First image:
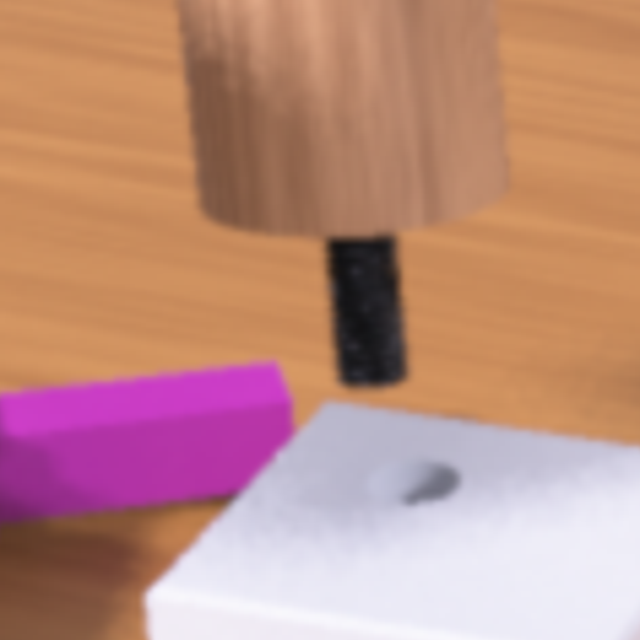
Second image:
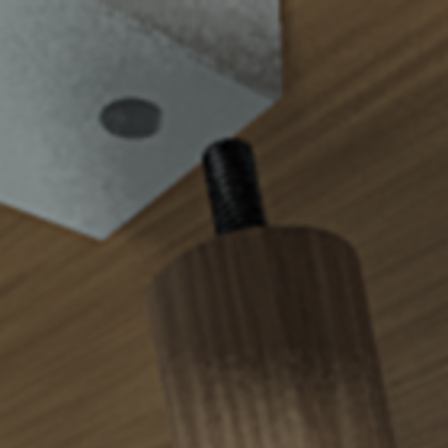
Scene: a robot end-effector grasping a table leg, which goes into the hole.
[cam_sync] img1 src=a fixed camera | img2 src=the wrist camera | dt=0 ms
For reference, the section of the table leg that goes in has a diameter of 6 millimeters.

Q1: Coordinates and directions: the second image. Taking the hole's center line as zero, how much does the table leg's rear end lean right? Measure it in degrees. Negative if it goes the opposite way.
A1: 8.4
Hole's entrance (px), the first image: x=414, y=482
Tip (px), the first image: x=373, y=379
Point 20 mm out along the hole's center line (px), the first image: x=403, y=247
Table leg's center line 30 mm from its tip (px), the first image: x=337, y=7
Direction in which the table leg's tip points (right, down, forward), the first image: [0.02, 0.93, 0.37]
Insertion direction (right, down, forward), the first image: [-0.04, 0.87, 0.49]
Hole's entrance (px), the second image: x=132, y=119
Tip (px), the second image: x=226, y=153
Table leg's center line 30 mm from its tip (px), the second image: x=278, y=417
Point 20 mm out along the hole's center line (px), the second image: x=139, y=297
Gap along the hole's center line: 0.0041 m
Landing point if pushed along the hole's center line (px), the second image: x=225, y=116
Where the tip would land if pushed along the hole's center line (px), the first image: x=375, y=425
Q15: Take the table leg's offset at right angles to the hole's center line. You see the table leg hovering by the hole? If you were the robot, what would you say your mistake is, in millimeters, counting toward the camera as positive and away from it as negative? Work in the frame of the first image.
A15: -9.8 mm
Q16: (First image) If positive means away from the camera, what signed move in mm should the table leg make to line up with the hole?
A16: -9.8 mm
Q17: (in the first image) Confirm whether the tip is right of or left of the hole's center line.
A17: Left
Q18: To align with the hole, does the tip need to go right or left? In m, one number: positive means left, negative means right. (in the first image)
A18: -0.0027
